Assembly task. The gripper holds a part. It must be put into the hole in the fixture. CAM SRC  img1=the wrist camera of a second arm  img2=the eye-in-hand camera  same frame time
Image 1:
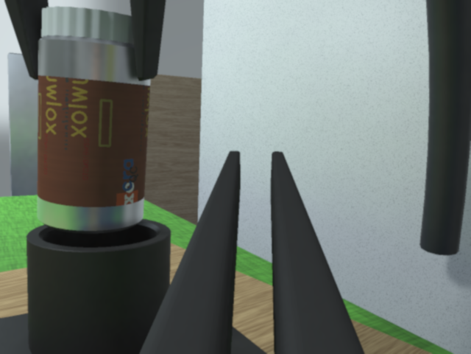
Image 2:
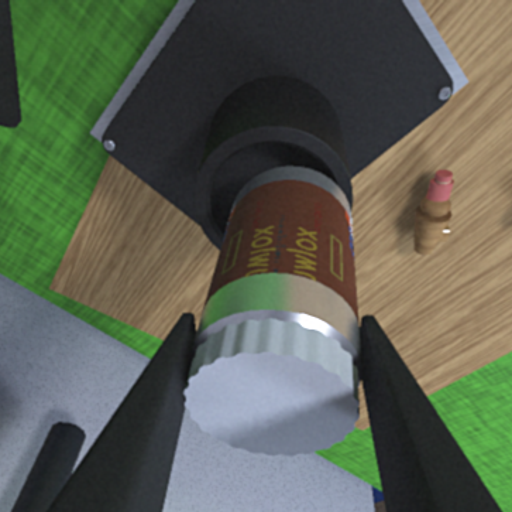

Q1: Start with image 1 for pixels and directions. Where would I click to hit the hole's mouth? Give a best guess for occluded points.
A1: [102, 231]
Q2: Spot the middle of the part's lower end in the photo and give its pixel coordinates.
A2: [92, 218]
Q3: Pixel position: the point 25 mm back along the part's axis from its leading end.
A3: [93, 172]
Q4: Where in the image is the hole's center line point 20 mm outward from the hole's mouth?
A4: [102, 192]
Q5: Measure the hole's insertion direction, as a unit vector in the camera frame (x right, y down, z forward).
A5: [-0.04, 0.99, 0.12]
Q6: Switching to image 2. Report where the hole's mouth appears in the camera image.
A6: [272, 207]
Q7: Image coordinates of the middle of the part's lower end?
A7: [290, 222]
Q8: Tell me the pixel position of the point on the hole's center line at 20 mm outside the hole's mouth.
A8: [271, 234]
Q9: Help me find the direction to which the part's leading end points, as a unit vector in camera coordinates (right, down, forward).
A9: [0.12, -0.72, 0.69]
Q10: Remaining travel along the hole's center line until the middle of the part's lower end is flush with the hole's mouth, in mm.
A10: 5 mm
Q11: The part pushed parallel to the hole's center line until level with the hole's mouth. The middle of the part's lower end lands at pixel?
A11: [290, 216]
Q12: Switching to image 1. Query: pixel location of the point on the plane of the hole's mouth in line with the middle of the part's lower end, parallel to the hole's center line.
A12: [92, 227]
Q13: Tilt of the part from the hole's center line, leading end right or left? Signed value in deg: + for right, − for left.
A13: -2
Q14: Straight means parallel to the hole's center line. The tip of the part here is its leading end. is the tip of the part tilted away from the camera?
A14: yes
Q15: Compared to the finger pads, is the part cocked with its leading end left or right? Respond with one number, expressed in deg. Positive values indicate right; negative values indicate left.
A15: -4
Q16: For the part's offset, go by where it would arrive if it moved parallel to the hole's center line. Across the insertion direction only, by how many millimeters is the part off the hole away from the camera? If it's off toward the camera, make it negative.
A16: +8 mm
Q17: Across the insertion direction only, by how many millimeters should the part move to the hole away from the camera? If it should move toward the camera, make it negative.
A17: -8 mm
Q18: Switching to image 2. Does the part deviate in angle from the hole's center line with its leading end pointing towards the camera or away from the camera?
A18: away
